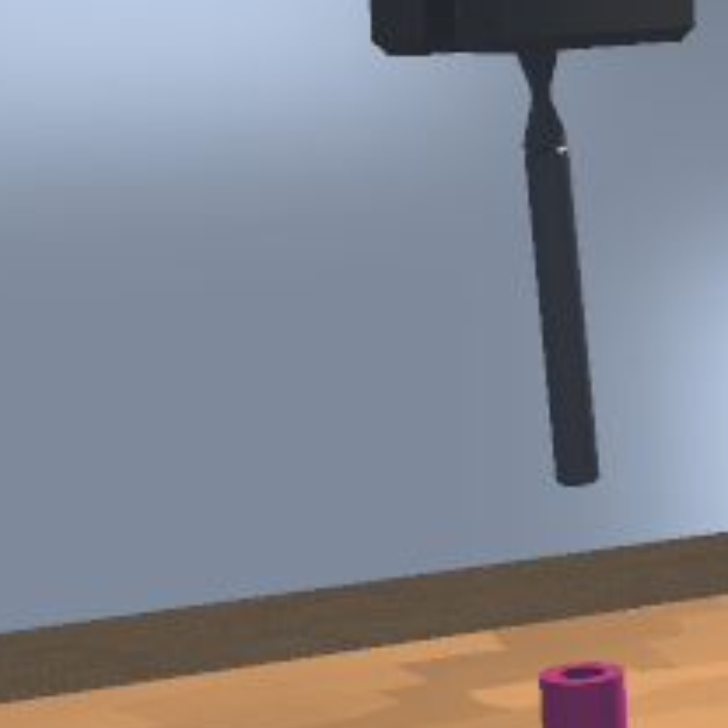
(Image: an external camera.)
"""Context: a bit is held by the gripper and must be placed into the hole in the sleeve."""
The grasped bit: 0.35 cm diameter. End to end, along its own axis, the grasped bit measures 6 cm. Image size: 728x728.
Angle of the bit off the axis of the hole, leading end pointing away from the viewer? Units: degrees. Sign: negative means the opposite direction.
-1
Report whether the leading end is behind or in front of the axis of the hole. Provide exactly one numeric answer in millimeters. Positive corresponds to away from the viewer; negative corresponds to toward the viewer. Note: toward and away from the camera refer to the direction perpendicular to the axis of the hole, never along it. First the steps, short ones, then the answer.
Leading end at (578,483), hole at (581,672)
Gap along the axis ≈ 15.5 mm
Pushed straight in, it lands at (587,672)
Its miss has a component of 0.1 px toward the viewer
Scale that way ≈ 3.08 px/mm
Offset = 0.1 / 3.08 = 0.0 mm
=> 0.0
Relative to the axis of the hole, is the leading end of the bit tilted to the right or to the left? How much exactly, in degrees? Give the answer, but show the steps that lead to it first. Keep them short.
Leading end at (578,483)
30 mm back along its center line: (542,107)
If it were straight, that would be at (559,106)
The difference has a component of 17.1 px to the left
At about 12.78 px/mm, that's 17.1 / 12.78 = 1.3 mm
Its upper end leans asin(1.3 / 30) = 2° that way, so its leading end points to the right
=> 2° right
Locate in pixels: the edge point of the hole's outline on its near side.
(582,678)
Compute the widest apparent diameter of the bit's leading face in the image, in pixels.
44
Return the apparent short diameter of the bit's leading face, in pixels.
7
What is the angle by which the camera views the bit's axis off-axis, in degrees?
81
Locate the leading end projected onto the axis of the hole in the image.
(572,483)
